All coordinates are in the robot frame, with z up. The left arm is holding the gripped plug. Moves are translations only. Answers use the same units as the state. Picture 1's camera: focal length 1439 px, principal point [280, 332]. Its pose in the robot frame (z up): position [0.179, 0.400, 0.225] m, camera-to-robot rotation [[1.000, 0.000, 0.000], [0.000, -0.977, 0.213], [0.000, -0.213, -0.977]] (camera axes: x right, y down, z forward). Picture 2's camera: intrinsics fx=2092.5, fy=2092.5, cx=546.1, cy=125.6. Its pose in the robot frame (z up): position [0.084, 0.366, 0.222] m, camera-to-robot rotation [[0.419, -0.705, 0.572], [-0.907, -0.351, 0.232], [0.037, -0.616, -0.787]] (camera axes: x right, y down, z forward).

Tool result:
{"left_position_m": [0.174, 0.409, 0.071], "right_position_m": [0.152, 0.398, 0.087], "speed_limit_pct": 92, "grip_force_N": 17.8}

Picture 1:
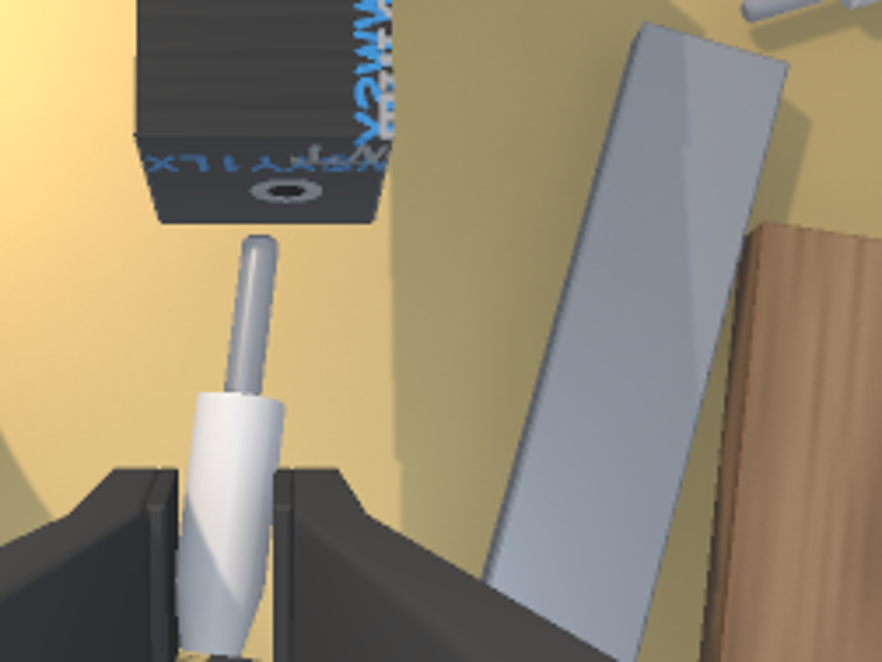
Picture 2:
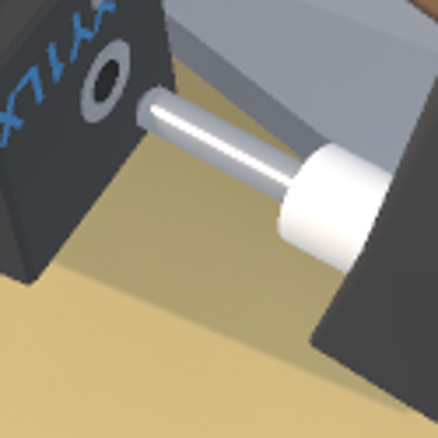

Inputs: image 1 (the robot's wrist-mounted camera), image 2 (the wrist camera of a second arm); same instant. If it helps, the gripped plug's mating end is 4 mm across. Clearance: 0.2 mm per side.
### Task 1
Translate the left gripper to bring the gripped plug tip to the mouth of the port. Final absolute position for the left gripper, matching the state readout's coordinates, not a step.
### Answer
[0.177, 0.415, 0.068]
